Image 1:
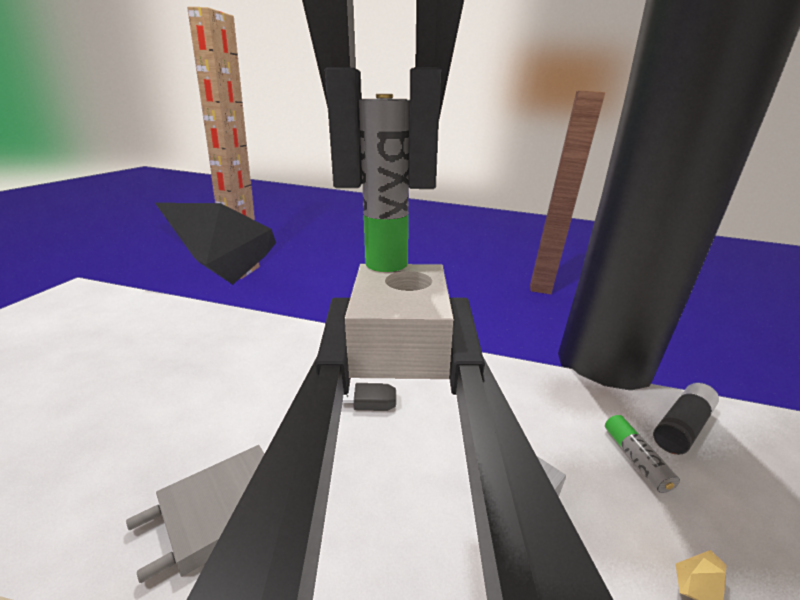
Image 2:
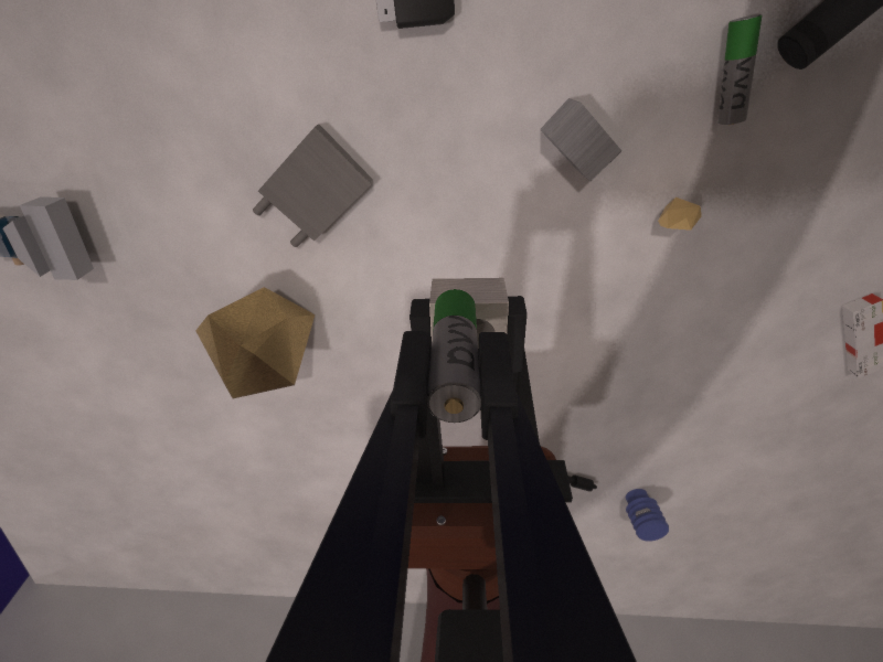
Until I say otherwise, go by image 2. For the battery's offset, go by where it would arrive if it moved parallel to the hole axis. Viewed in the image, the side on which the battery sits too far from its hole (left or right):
Left
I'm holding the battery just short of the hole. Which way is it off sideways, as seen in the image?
Left.
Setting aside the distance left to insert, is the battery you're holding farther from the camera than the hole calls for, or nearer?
Nearer
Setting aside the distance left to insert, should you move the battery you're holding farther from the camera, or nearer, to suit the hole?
Farther
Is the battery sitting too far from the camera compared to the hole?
No
